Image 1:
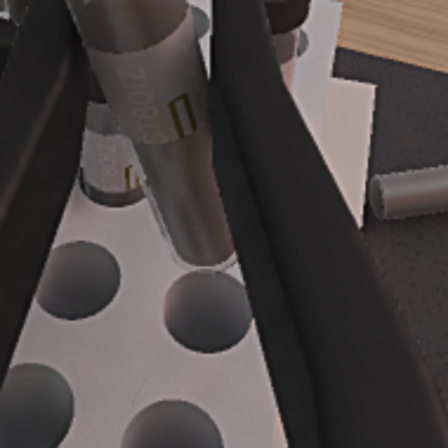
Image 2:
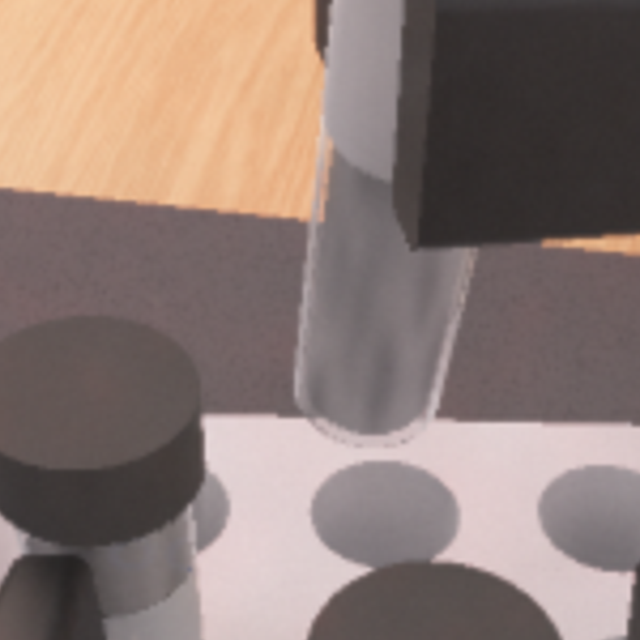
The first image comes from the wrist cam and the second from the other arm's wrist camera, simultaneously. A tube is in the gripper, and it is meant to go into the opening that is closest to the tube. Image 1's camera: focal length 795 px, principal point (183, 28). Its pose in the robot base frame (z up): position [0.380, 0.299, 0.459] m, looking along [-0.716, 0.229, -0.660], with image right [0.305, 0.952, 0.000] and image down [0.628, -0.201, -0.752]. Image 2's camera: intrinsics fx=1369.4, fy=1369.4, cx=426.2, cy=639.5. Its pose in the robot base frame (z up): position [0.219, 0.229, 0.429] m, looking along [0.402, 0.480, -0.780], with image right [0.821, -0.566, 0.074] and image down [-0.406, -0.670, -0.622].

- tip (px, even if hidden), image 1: (209, 239)
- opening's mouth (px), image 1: (207, 309)
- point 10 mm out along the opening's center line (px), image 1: (208, 285)
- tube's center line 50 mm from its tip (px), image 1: (152, 72)
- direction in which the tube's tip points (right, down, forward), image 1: [0.21, 0.72, 0.66]
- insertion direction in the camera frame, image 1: [0.00, 0.75, 0.66]
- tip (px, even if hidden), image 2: (366, 393)
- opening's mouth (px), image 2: (385, 512)
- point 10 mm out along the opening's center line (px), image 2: (389, 458)
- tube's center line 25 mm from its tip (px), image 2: (391, 247)
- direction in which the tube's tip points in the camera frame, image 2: [-0.15, 0.45, 0.88]
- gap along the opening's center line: 21.6 mm
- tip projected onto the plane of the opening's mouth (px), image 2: (359, 517)
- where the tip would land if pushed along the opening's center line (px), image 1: (207, 294)
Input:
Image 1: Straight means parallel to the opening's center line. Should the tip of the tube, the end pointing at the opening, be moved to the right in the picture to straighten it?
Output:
No
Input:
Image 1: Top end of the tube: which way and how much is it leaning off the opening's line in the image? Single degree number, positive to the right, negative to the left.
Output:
-12°
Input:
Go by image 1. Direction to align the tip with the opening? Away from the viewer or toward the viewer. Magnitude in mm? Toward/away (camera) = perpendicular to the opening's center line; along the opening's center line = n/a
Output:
toward, 3.6 mm
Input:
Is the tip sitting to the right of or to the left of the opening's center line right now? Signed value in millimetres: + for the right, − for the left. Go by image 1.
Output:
-0.2
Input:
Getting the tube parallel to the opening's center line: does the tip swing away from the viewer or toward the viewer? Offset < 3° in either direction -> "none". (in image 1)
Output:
none
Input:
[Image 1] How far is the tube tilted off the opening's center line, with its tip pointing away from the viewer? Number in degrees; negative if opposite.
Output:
2
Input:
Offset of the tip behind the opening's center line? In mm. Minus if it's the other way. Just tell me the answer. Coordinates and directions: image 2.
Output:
-1.1
